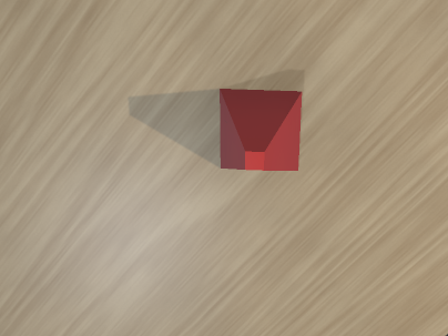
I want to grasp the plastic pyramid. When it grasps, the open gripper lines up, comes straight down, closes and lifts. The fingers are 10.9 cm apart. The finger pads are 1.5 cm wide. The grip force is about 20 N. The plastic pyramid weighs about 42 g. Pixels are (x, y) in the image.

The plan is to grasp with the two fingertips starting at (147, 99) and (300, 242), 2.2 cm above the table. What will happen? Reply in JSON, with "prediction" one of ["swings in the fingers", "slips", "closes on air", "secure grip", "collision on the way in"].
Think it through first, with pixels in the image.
Way in: clear.
The fingers overlap it by 1.0 cm from their tips.
They meet a corner or a slope.
That's too steep for friction to hold.
Answer: {"prediction": "slips"}
